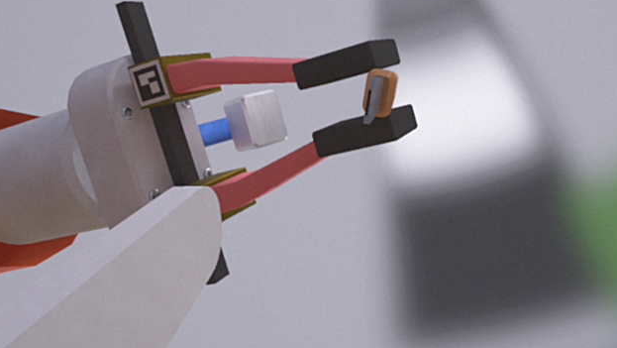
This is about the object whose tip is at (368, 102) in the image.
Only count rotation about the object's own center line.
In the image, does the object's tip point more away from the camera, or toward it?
toward

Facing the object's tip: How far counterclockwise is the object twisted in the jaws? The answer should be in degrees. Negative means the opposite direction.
-25

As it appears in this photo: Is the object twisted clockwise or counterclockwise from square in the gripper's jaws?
clockwise

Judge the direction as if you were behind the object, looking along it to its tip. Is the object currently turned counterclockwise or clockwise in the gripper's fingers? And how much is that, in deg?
counterclockwise, 25°

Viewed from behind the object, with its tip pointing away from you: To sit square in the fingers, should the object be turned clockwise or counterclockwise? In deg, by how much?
clockwise, 25°
